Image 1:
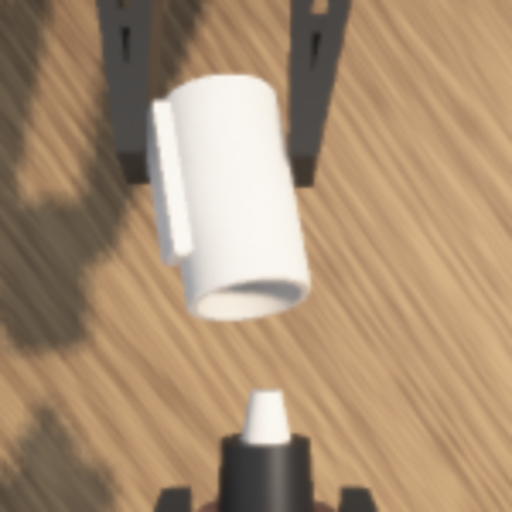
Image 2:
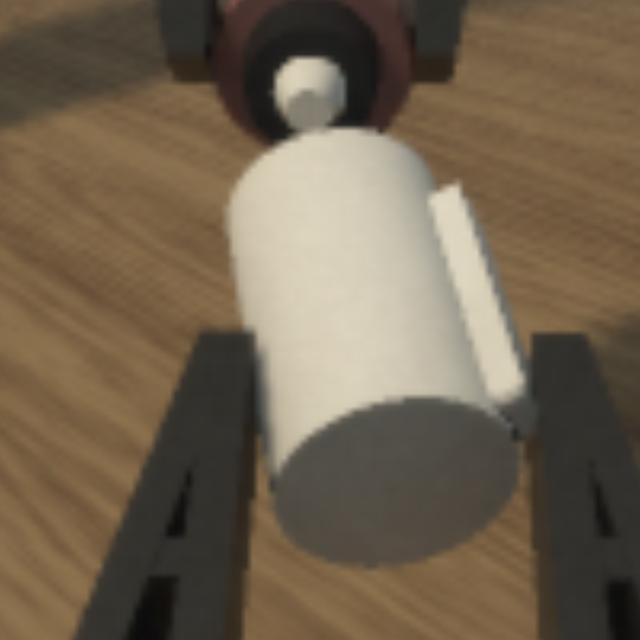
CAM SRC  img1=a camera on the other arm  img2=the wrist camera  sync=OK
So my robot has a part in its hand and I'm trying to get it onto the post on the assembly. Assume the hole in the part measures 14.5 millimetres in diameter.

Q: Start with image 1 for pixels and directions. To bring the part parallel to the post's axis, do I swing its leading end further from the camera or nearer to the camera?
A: Further
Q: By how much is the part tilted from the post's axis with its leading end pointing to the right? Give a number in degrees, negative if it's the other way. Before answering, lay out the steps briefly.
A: Leading end at (249, 301)
20 mm back along its center line: (227, 168)
If it were straight, that would be at (249, 150)
The difference has a component of 22.9 px to the left
At about 7.27 px/mm, that's 22.9 / 7.27 = 3.1 mm
Its rear end leans asin(3.1 / 20) = 9° that way, so its leading end points to the right
Answer: 9
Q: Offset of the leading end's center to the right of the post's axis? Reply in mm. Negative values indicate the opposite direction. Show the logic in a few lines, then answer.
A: Leading end at (249, 301), post at (265, 390)
Gap along the axis ≈ 11.7 mm
Pushed straight on, it lands at (249, 386)
Its miss has a component of 15.8 px to the left
Scale that way ≈ 7.39 px/mm
Offset = 15.8 / 7.39 = 2.1 mm
Answer: -2.1
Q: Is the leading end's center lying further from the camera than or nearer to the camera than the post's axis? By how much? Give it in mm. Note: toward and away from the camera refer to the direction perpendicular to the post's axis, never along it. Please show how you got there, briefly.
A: Image 1: leading end at (249, 301), post at (265, 390)
Image 2: leading end at (332, 210), post at (308, 112)
Let g be the gap along the axis, d the offset away from image 1's camera, and s the offset to the right in image 1
s ≈ -2.1 mm
In image 1 it looks 12.2 mm out along the axis: 0.99 g + 0.13 d = 12.2
In image 2 it looks 7.8 mm out along the axis: 0.29 g + 0.95 d + 0.1 s = 7.8
Solving: g = 11.7 mm, d = 4.9 mm
Answer: 4.9 mm further
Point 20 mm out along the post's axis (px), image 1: (265, 237)
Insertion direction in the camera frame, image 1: [0.00, 0.99, 0.13]
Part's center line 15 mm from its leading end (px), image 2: (362, 339)
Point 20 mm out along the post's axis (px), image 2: (301, 187)
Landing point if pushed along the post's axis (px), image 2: (333, 165)
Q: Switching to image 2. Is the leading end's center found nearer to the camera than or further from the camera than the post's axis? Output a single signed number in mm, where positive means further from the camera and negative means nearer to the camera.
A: 4.7
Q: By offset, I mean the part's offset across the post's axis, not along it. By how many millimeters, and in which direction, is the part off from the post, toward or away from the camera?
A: 4.7 mm away from the camera
